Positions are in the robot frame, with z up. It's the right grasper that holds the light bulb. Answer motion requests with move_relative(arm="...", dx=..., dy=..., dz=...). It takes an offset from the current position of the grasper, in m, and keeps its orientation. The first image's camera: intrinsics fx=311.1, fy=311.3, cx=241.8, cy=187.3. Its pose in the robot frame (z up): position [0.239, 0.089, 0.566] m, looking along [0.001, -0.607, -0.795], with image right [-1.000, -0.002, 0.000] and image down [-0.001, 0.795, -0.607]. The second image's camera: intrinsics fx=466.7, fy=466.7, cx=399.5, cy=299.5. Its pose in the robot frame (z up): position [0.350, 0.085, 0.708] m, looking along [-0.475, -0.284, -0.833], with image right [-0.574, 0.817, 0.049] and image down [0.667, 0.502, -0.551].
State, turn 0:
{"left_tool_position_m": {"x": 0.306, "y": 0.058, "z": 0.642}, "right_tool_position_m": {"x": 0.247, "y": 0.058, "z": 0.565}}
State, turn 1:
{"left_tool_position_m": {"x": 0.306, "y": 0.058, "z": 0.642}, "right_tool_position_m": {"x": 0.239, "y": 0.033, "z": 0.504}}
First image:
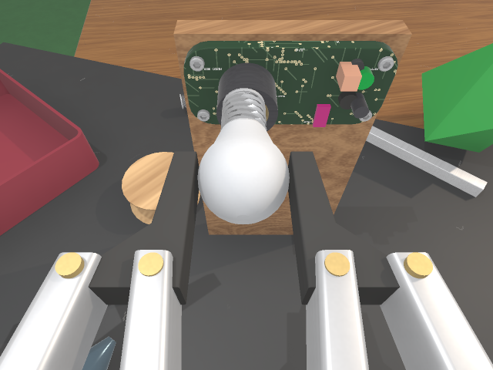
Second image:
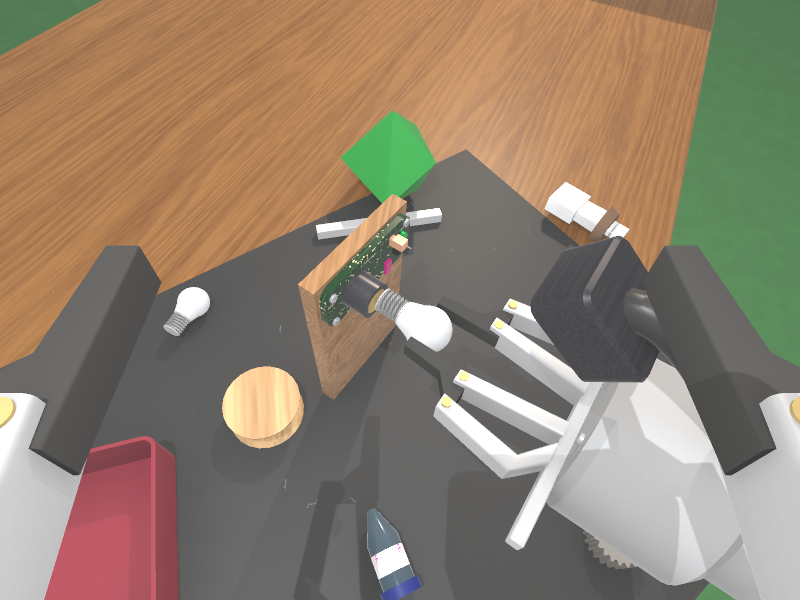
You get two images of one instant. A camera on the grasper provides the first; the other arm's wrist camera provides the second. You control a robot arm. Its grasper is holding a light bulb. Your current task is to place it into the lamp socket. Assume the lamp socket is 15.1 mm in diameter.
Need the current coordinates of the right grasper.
{"x": 0.239, "y": 0.033, "z": 0.504}

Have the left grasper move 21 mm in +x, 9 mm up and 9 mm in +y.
move_relative(arm="left", dx=0.021, dy=0.009, dz=0.009)
